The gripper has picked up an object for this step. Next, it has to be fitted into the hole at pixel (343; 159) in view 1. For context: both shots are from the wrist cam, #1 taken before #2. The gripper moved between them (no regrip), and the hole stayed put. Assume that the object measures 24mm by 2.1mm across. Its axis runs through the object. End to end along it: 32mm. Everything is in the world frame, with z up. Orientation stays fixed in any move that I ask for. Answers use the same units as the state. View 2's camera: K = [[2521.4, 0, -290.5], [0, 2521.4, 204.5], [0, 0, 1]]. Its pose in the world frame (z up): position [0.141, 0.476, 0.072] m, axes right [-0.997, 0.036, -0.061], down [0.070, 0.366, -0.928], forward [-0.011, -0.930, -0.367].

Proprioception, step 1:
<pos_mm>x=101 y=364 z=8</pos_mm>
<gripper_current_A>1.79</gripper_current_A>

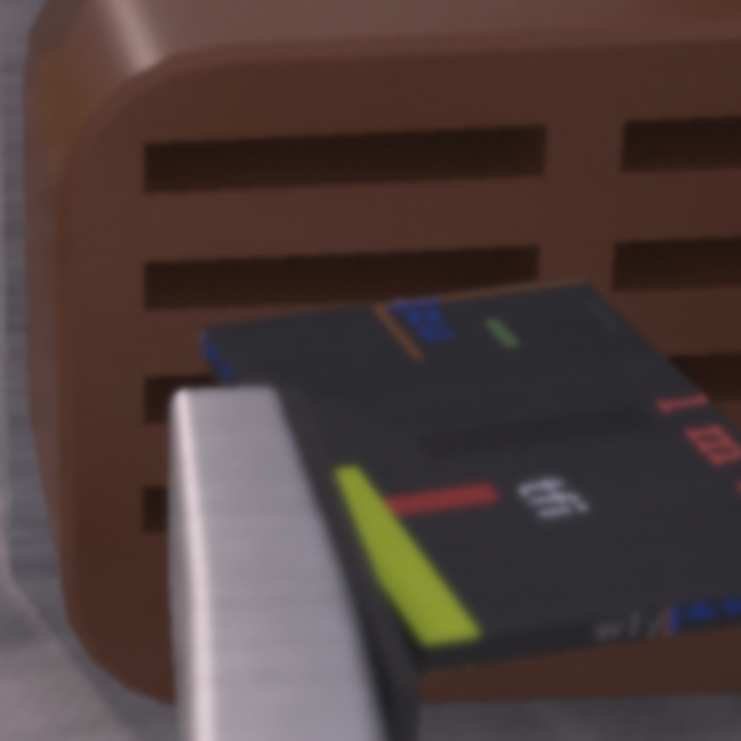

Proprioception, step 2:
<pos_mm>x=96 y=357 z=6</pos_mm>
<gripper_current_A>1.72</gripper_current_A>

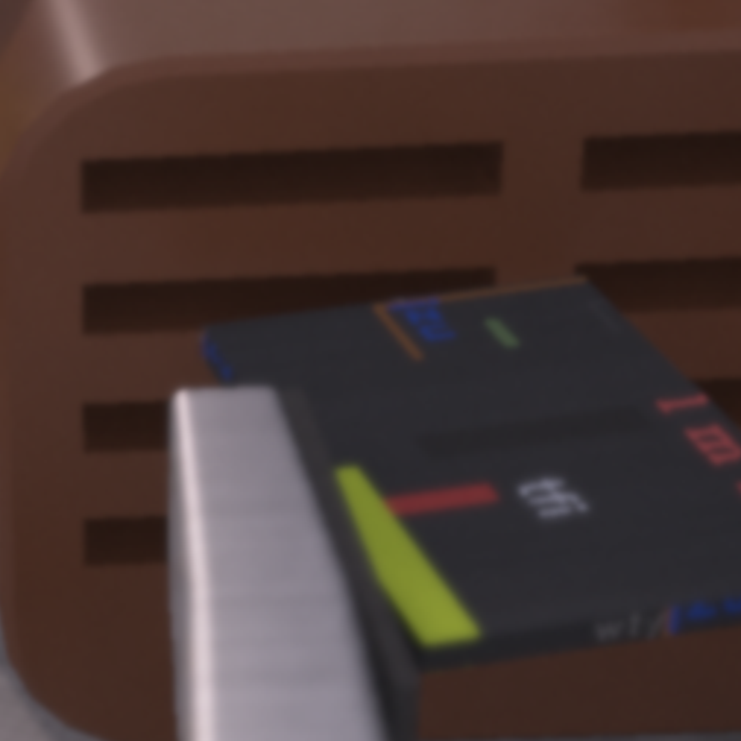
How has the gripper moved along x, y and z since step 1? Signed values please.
x=-5 y=-7 z=-2
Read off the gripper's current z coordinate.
6 mm
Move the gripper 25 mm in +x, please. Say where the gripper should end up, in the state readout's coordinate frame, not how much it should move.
x=121 y=357 z=6
